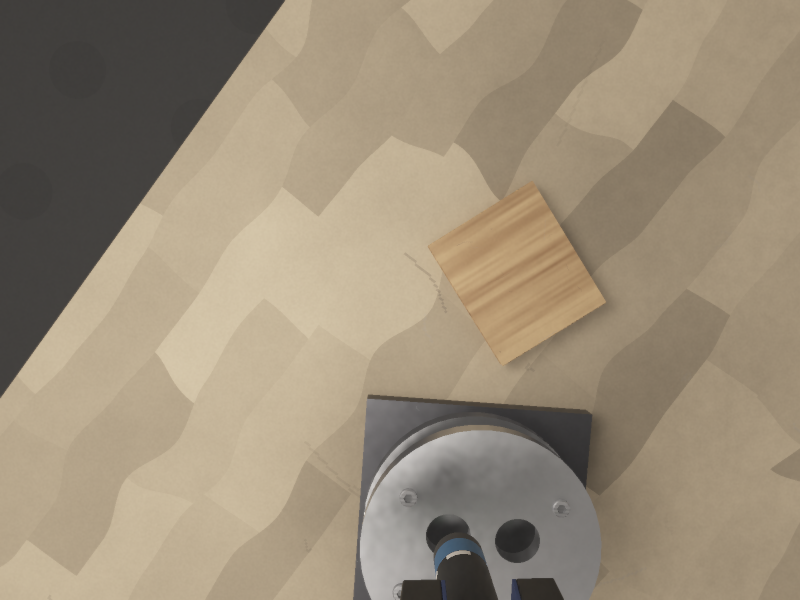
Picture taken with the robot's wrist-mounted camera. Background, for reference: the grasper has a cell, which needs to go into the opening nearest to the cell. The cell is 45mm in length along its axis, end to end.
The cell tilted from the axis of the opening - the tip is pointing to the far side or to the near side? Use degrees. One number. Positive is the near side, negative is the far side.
-1
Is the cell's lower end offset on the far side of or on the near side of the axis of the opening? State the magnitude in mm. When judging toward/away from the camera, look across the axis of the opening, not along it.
Near side, 5.5 mm
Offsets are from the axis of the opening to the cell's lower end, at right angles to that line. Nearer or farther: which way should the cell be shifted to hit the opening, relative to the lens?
Farther
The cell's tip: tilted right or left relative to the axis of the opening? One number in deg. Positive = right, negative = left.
0
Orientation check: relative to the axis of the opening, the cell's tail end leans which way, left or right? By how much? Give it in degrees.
0°
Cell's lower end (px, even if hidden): (458, 556)
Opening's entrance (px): (448, 536)
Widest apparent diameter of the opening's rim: 45 px
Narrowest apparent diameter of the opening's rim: 44 px
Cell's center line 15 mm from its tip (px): (466, 590)
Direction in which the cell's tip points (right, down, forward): [0.00, -0.03, 1.00]
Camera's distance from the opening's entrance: 16.5 cm
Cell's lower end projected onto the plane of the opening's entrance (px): (449, 513)
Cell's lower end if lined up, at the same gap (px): (457, 582)
